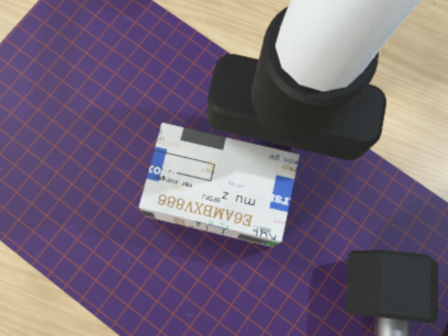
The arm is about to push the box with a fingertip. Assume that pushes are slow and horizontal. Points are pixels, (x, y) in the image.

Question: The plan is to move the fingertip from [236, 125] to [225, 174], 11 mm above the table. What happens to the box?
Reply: It slides along with almost no turn.
